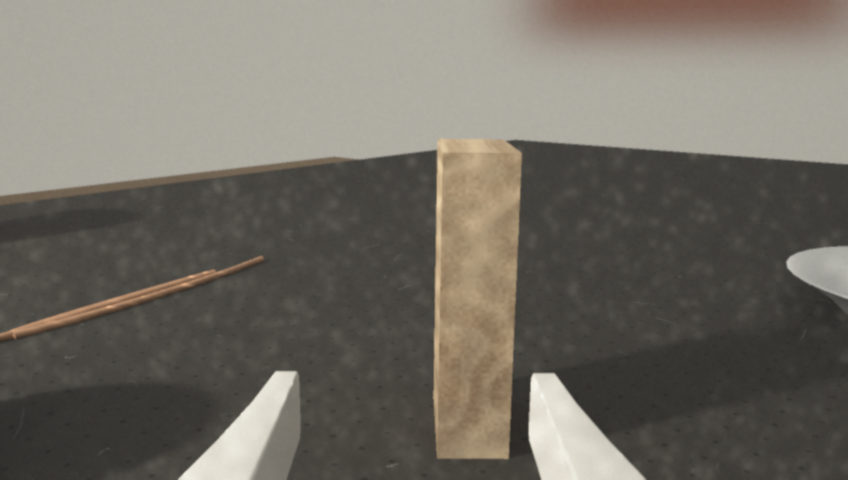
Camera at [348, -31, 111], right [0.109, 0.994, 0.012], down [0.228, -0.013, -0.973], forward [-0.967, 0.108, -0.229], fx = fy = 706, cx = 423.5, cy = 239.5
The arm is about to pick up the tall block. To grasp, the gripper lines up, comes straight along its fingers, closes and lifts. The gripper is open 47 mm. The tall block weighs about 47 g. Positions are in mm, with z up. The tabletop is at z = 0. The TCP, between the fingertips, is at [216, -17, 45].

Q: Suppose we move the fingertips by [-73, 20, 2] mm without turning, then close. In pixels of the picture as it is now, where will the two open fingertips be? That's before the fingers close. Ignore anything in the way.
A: [378, 287] and [532, 289]

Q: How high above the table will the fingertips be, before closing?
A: 47 mm

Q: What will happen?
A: It's held firmly, and lifts cleanly.
